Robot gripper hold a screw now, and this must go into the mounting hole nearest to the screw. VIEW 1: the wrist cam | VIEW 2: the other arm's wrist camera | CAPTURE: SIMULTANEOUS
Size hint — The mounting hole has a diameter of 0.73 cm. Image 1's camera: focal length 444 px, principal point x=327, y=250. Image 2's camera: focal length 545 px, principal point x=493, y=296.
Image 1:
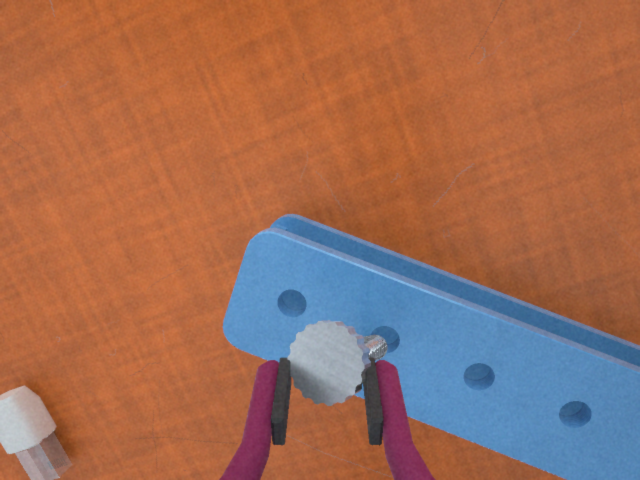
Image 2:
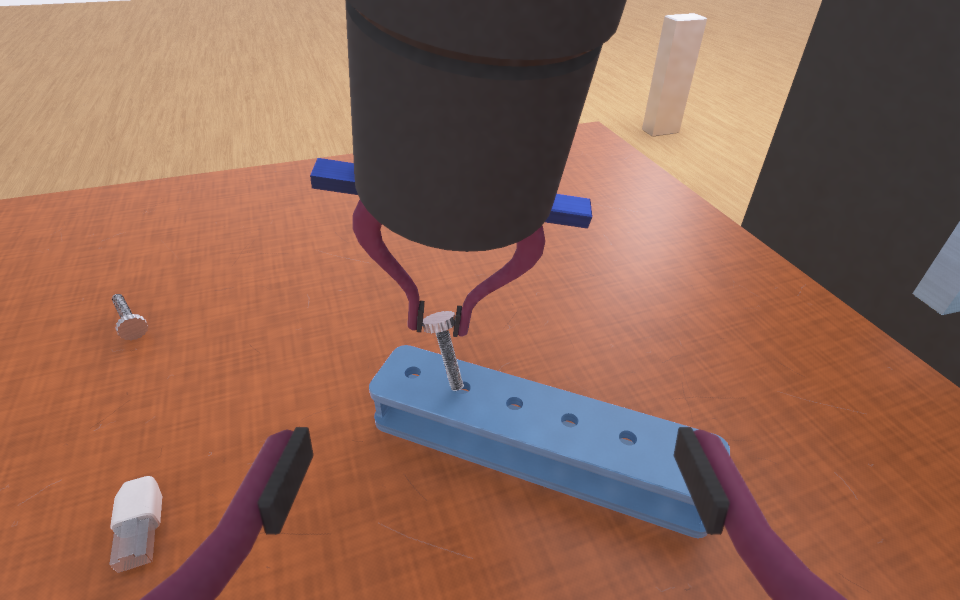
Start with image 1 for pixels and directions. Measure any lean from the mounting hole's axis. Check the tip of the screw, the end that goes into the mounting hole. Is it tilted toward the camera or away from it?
Away from it

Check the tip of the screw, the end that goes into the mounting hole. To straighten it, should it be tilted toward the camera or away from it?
Toward the camera

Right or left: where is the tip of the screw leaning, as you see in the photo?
right

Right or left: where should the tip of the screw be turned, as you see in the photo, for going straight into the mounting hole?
left

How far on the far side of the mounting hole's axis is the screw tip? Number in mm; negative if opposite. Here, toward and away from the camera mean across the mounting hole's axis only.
1

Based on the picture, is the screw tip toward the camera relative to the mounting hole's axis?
No
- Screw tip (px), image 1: x=376, y=346
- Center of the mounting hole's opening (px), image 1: x=384, y=339
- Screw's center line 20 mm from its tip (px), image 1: x=349, y=354
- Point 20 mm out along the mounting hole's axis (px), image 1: x=383, y=383
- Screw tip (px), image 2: x=457, y=387
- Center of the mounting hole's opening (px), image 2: x=462, y=387
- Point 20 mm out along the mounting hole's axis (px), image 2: x=461, y=355
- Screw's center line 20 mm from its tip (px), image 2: x=446, y=346
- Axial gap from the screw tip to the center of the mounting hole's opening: 1 mm
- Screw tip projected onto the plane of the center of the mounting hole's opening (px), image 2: x=457, y=389
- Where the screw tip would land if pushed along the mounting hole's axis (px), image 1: x=376, y=344

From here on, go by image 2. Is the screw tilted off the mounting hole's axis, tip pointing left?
No

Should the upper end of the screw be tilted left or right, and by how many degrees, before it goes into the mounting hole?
Right, 13 degrees

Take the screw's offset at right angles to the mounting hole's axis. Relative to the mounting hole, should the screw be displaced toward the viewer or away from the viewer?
Away from the viewer

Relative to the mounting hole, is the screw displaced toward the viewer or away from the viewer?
Toward the viewer
